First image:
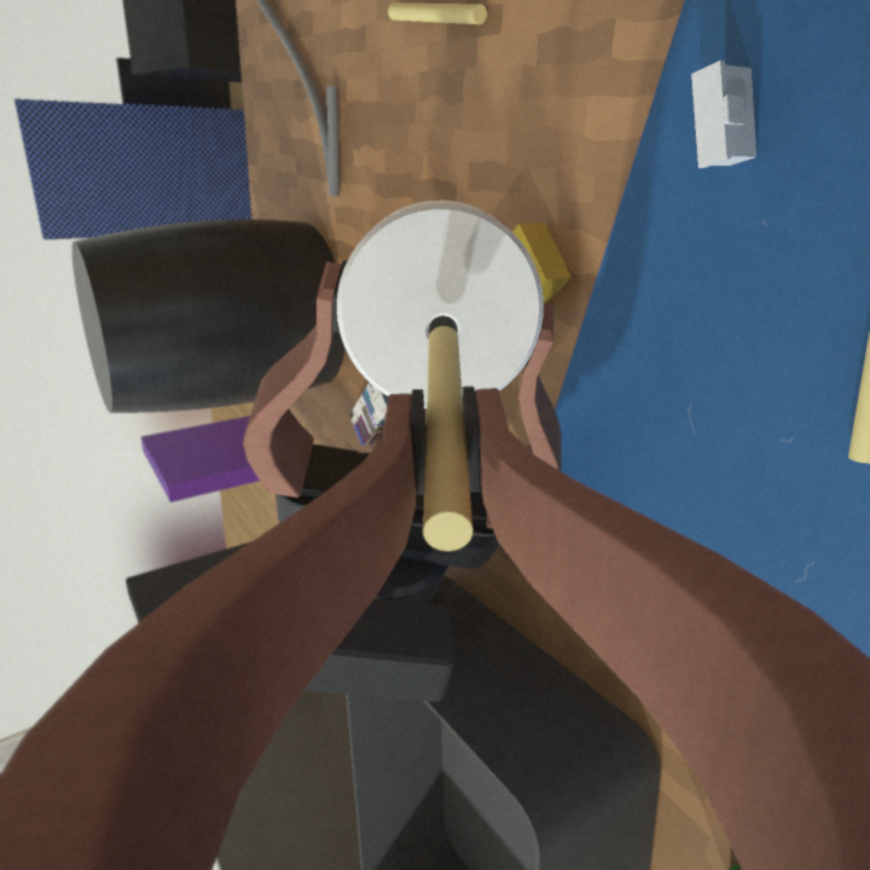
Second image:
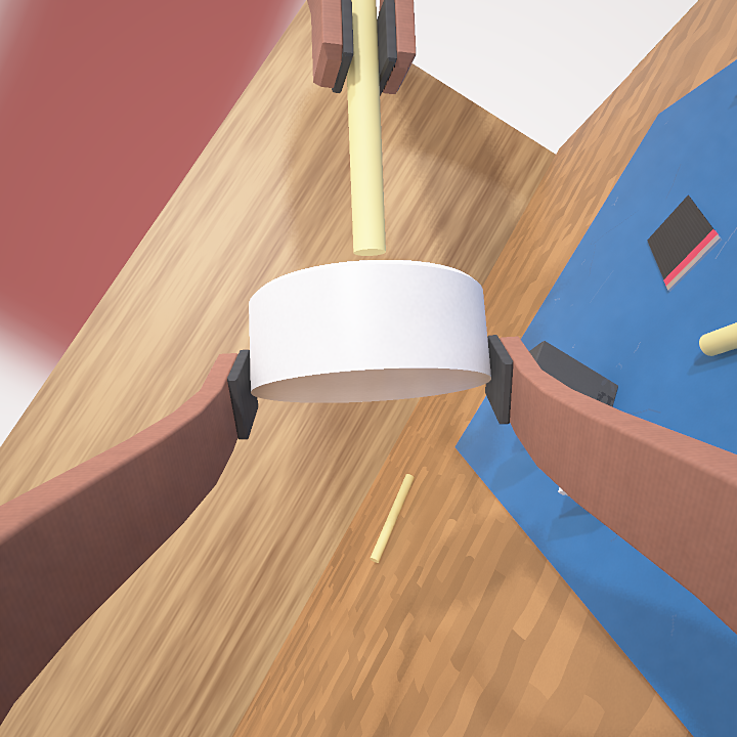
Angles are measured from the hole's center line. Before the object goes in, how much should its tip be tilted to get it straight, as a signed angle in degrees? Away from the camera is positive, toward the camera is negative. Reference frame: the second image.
-9°
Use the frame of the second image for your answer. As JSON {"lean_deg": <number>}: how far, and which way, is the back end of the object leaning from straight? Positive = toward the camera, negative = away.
{"lean_deg": 9}
